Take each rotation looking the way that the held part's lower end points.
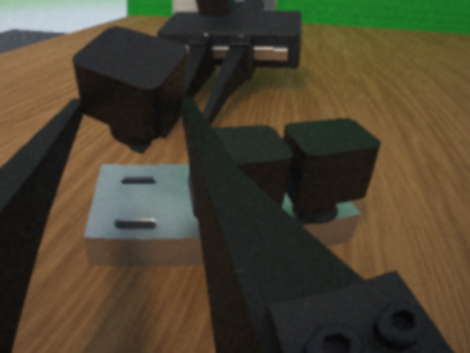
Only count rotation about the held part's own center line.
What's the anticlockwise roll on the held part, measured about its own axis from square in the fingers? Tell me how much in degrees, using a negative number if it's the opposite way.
-29.0
